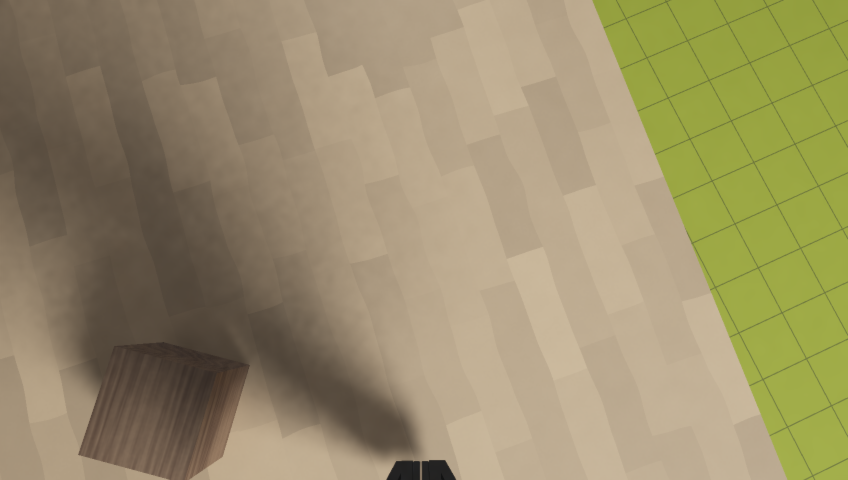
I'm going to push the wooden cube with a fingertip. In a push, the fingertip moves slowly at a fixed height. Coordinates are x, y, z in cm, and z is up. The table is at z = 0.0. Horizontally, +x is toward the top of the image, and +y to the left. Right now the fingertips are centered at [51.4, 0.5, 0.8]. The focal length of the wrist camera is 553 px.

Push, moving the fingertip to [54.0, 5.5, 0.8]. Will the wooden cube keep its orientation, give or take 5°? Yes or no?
No
